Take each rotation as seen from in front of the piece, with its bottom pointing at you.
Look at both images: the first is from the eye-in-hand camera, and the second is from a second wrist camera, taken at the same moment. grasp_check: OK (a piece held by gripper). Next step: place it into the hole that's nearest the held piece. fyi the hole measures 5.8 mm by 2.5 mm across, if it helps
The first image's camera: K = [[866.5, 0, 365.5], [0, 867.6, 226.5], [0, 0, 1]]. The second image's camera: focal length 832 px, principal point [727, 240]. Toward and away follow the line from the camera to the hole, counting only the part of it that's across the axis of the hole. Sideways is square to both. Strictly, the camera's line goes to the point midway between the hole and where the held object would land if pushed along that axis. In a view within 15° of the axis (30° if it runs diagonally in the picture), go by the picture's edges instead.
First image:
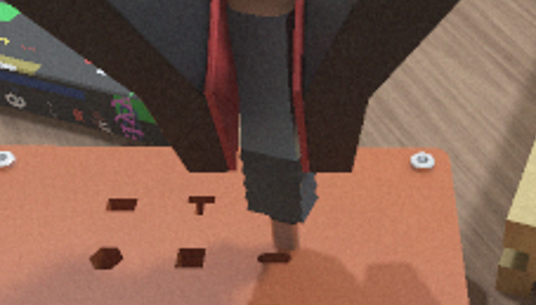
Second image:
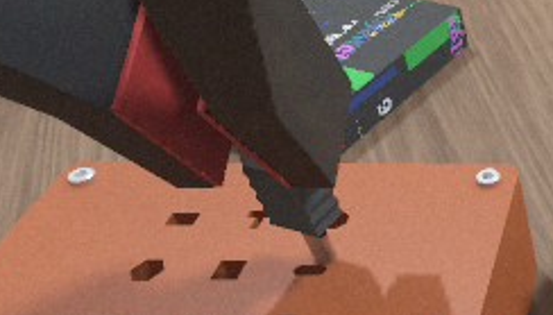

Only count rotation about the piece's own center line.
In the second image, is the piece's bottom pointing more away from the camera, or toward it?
Away
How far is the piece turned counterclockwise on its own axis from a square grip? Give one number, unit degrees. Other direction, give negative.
20
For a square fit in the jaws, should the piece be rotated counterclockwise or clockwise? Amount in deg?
20 deg clockwise
